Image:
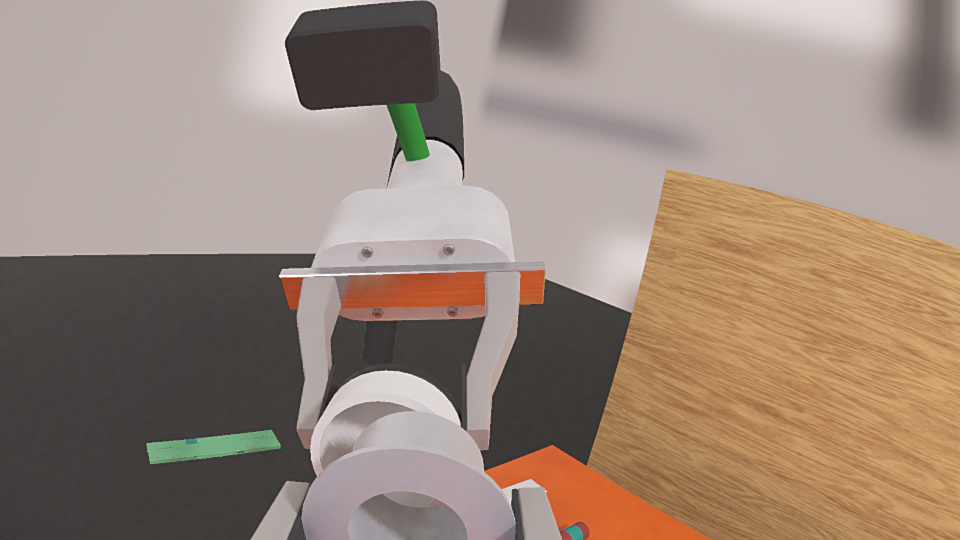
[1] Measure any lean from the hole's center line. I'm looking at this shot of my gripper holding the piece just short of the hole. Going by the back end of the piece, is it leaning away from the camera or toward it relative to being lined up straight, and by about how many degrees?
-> Away from the camera, 2°
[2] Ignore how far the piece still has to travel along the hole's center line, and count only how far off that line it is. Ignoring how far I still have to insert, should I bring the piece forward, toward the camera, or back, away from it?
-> I should bring it back.
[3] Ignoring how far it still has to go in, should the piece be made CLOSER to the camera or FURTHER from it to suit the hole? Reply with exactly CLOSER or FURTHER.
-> FURTHER
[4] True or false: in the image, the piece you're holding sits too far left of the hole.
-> False
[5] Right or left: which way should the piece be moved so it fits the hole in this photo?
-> left
